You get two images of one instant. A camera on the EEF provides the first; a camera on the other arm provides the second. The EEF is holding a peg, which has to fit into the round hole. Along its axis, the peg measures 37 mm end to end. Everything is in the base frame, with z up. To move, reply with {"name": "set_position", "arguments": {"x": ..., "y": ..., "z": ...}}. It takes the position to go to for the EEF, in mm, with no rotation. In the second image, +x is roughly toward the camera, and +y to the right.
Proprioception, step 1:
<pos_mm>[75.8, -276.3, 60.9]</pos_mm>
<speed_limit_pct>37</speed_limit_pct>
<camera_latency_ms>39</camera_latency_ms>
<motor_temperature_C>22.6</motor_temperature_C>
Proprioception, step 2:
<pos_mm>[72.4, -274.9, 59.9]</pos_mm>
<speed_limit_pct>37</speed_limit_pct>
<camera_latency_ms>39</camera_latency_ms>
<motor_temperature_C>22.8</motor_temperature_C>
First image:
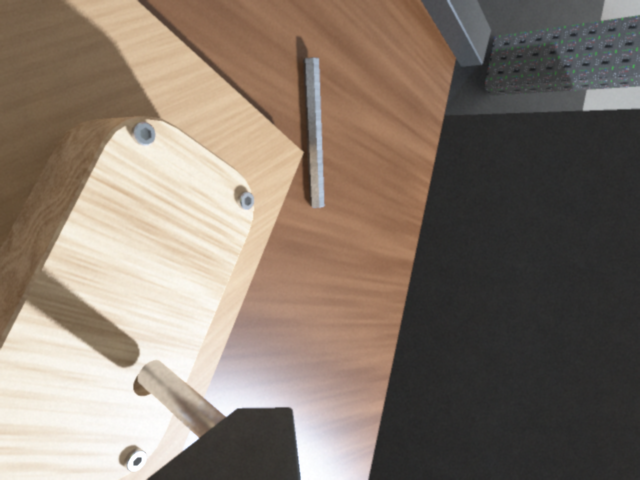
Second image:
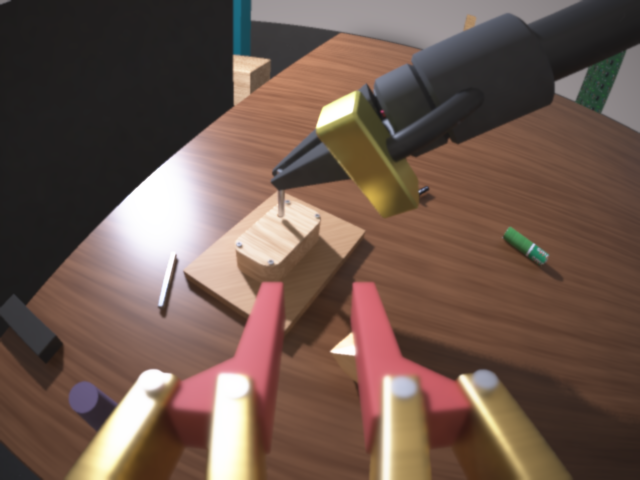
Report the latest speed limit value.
37%
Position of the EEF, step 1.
[75.8, -276.3, 60.9]
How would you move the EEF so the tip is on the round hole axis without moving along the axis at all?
{"name": "set_position", "arguments": {"x": 68.7, "y": -276.0, "z": 59.9}}
